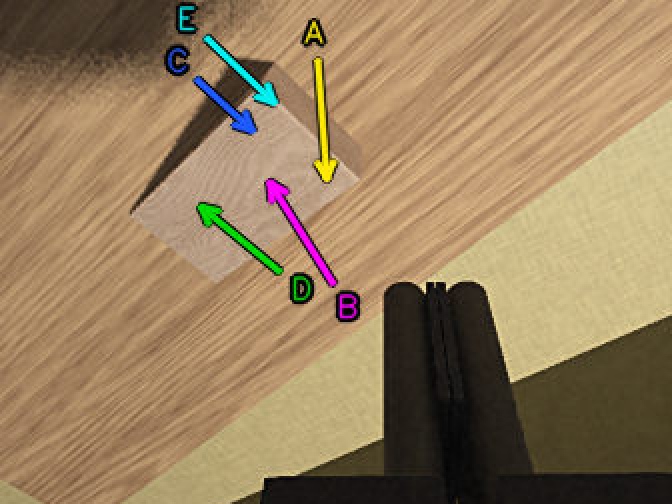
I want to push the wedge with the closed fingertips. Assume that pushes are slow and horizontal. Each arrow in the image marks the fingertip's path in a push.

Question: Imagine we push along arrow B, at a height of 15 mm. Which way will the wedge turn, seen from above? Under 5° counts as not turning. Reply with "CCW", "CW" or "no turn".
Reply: no turn
